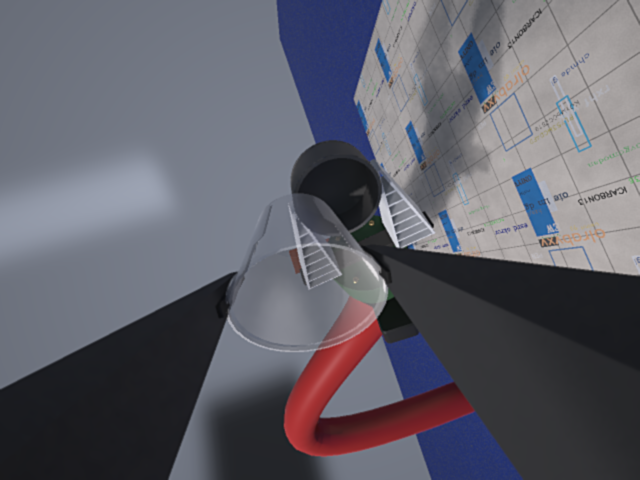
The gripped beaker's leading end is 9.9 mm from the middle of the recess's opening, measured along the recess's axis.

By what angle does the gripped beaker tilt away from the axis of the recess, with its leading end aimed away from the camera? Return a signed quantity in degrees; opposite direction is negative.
-2

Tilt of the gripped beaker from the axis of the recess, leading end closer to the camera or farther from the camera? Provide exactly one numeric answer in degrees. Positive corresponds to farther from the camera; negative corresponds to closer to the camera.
-2

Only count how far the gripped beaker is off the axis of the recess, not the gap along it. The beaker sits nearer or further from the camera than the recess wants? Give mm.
Further, 4 mm.

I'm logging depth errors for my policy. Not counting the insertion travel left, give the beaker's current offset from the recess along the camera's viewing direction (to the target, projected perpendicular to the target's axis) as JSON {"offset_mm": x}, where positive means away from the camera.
{"offset_mm": 4}
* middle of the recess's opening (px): (338, 199)
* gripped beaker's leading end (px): (297, 228)
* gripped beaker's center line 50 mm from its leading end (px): (308, 300)
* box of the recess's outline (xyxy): [297, 158, 378, 233]
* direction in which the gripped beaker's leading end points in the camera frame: [-0.14, -0.61, 0.78]
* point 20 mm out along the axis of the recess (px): (346, 217)
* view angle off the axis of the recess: 29°
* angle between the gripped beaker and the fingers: 26°
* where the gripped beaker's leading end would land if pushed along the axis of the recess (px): (295, 219)
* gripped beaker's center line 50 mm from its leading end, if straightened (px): (307, 297)
